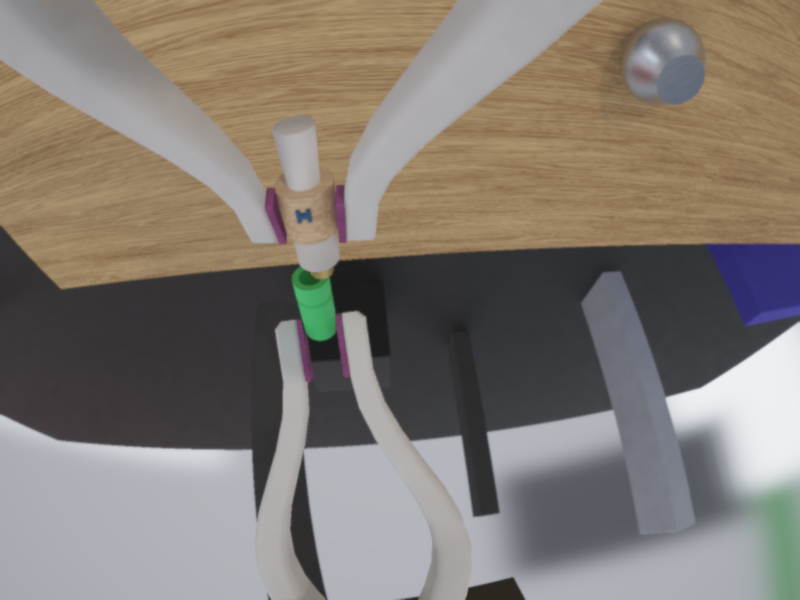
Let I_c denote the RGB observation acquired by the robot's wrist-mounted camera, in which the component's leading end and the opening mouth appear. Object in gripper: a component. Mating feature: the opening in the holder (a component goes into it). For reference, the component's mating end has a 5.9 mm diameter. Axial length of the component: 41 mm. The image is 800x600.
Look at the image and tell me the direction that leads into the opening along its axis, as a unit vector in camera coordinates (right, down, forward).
[-0.01, 0.64, 0.77]

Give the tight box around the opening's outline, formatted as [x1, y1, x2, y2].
[298, 268, 322, 285]

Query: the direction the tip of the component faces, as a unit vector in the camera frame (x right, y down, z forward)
[0.02, 0.64, 0.77]

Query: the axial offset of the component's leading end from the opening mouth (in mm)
3

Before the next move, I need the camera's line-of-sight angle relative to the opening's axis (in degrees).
44

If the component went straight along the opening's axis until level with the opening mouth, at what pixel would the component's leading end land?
(323, 279)

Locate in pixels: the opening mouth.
(310, 276)

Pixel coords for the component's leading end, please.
(322, 271)

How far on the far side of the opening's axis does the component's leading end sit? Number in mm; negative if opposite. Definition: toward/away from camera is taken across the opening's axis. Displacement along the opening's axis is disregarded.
-2

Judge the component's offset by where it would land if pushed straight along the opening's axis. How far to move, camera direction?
2 mm away from the camera.

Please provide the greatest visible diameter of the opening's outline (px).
24

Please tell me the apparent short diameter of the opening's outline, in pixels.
17

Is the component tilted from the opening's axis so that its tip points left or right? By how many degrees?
2 degrees right

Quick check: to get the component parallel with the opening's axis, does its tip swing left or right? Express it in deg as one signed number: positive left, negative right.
2

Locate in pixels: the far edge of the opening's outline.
(308, 268)

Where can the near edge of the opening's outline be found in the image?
(311, 285)

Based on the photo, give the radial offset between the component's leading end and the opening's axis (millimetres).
4

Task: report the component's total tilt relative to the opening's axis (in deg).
2
